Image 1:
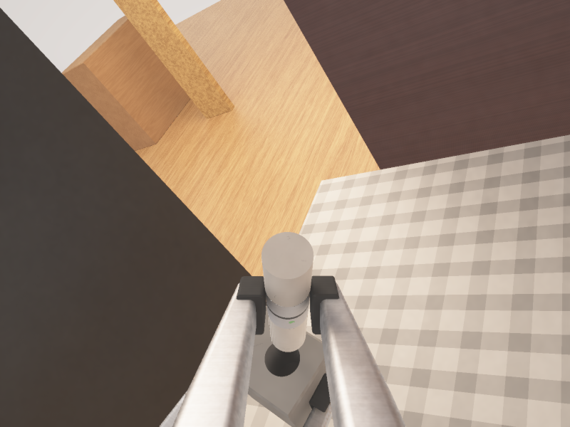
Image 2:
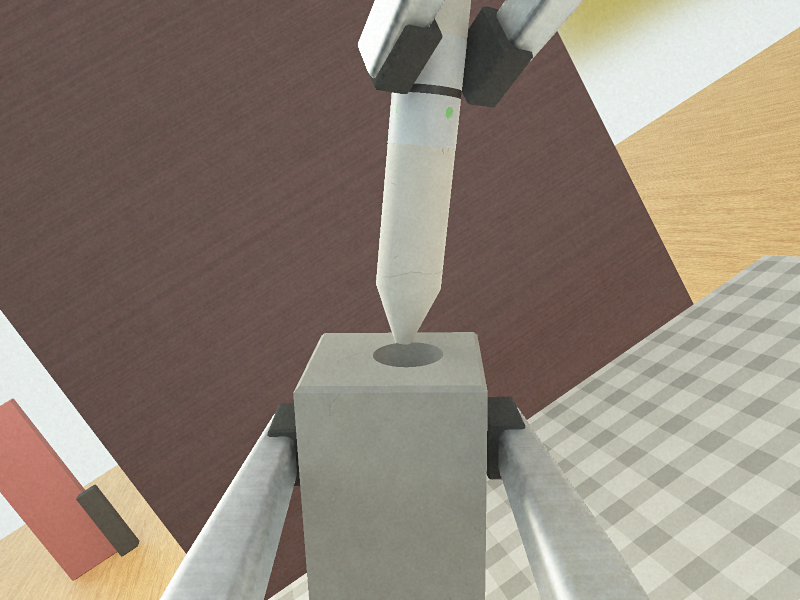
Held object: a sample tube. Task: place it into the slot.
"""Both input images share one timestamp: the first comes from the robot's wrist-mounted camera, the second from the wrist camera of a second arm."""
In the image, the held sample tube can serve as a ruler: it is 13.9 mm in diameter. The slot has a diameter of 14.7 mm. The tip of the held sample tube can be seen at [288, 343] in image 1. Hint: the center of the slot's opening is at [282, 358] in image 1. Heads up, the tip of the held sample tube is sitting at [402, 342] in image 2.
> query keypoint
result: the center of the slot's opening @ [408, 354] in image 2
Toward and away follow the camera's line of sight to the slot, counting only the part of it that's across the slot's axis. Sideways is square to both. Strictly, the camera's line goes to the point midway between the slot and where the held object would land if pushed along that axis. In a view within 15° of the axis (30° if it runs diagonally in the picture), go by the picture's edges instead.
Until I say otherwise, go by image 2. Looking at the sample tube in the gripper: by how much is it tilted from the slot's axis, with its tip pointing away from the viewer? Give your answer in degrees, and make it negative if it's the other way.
-4
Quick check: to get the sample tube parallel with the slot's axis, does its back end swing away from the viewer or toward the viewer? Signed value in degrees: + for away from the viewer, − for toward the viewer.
-4
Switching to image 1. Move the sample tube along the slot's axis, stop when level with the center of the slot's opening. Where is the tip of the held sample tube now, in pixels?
[288, 343]
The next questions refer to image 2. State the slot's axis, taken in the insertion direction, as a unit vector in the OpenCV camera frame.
[0.02, 0.96, 0.28]
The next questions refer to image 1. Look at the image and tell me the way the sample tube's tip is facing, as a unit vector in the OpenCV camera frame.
[0.00, 0.51, 0.86]
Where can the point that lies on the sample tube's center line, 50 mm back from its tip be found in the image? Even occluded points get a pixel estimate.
[287, 299]
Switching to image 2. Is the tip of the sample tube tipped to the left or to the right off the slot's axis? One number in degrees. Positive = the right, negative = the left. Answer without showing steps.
-7
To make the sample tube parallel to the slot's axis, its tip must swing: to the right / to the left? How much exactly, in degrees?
right, 7°
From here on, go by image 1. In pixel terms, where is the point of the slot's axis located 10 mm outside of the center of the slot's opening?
[278, 351]
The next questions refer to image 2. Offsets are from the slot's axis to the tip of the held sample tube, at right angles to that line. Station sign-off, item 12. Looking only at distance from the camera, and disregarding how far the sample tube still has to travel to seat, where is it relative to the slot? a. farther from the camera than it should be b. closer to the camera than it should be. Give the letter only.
a
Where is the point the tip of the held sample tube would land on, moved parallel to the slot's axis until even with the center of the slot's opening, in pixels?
[403, 343]
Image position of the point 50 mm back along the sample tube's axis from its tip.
[425, 103]
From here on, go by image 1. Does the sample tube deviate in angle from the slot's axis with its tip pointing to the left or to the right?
left
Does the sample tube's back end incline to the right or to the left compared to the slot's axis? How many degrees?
right, 7°
